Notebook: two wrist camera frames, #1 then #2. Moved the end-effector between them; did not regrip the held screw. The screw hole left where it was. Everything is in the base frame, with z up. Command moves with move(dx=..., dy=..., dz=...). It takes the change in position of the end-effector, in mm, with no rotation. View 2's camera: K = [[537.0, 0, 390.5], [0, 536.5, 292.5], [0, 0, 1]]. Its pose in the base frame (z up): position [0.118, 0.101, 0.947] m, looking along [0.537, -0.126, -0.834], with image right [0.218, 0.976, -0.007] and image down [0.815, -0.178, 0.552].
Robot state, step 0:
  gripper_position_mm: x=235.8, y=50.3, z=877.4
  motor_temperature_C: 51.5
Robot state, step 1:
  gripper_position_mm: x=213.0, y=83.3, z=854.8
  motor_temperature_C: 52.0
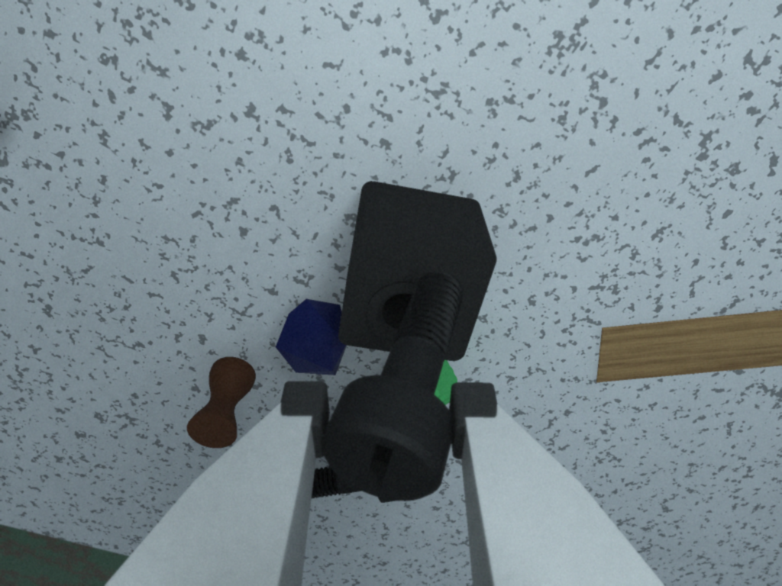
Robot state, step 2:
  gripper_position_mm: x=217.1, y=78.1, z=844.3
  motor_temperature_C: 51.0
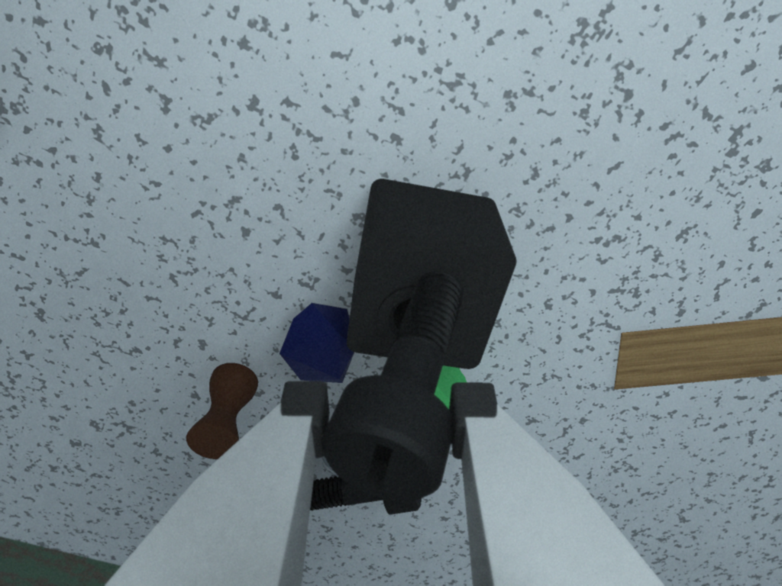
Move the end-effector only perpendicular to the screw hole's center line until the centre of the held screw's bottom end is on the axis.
move(dx=12.7, dy=-10.2, dz=0.0)
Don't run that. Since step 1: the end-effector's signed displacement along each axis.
x=4.1, y=-5.2, z=-10.5
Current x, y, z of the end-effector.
x=217.1, y=78.1, z=844.3
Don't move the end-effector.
move(dx=0.0, dy=0.0, dz=0.0)
